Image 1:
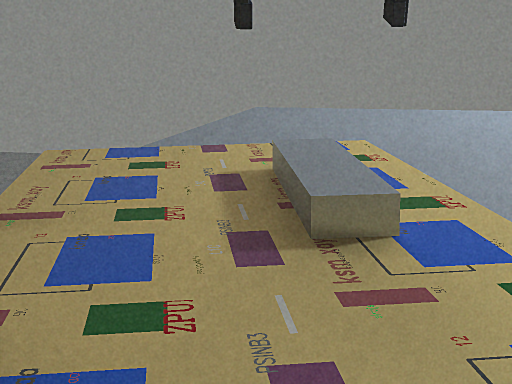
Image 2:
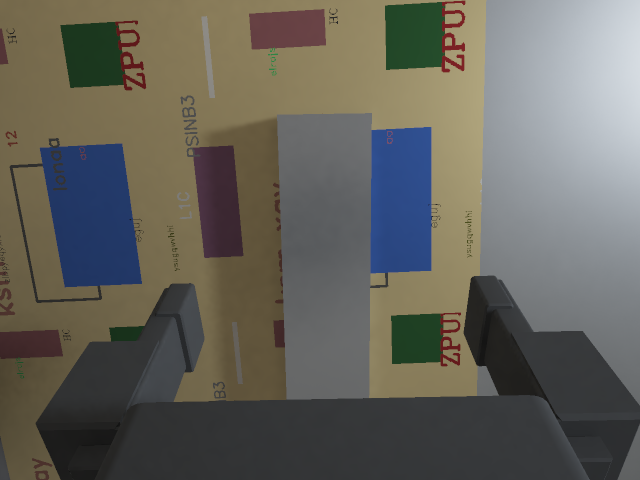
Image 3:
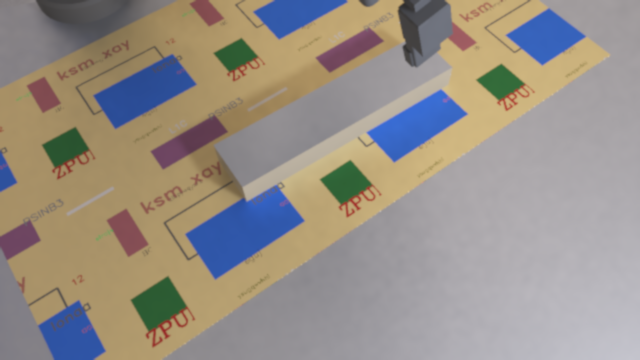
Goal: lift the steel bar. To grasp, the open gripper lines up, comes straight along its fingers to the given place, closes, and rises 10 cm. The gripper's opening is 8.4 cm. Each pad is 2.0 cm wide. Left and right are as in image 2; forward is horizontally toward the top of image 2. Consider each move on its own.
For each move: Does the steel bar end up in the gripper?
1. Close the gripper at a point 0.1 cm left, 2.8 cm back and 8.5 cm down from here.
Yes.
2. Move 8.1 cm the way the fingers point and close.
No.
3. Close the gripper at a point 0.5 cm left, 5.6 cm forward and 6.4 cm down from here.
No.
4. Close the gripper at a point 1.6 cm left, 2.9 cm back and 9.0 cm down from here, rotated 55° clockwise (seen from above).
No.
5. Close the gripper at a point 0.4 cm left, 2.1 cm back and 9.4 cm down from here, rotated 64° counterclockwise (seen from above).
No.
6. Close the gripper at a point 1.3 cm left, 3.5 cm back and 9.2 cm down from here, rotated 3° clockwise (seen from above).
Yes.
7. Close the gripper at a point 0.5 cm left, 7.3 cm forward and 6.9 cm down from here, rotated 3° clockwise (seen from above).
No.
